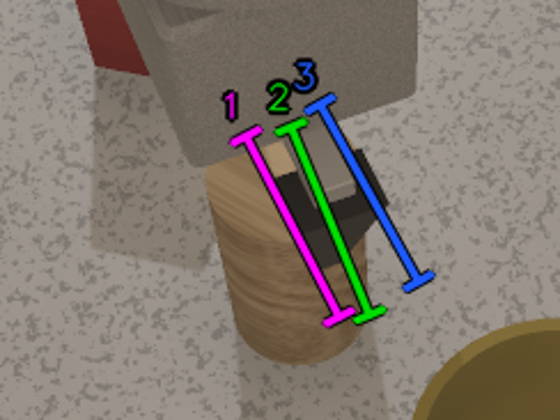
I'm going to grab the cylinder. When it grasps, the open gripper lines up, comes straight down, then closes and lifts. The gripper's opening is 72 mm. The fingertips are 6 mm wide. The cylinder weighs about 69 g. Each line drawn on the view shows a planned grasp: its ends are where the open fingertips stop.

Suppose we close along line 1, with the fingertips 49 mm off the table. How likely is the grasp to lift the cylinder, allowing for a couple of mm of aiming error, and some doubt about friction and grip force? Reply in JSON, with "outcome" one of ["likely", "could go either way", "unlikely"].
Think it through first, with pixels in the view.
Open fingertips: (246, 136) and (339, 317)
Way in: clear.
The fingers overlap it by 24 mm from their tips.
Width at the pads: 44 mm
Once gripped, the pads press on it head-on.
Weight: about 69 g
Center of mass: (293, 245), 1 mm horizontally from the middle of where it's gripped
The pads can hold that.
Answer: {"outcome": "likely"}
